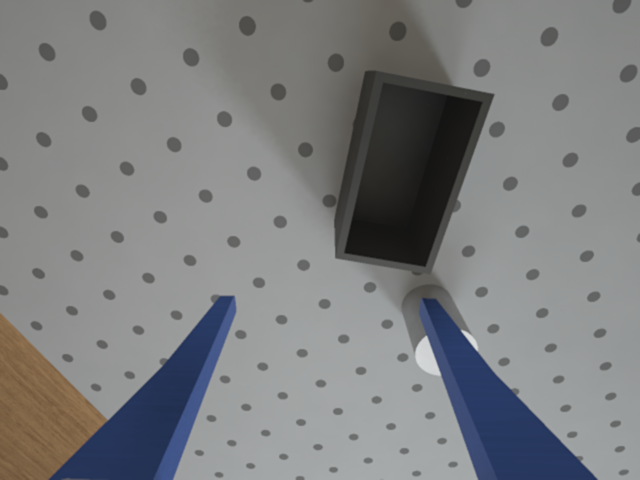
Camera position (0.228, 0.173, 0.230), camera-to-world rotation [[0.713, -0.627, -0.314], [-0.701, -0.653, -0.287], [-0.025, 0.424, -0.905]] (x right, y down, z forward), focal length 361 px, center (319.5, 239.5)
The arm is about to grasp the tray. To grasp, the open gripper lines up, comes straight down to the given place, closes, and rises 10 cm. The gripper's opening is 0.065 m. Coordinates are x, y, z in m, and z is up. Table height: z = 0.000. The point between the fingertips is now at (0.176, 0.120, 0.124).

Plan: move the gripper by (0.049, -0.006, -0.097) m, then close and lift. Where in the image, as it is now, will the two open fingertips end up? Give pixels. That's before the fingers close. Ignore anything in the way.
(339, 158) and (456, 159)

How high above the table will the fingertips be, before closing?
0.027 m

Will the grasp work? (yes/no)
yes
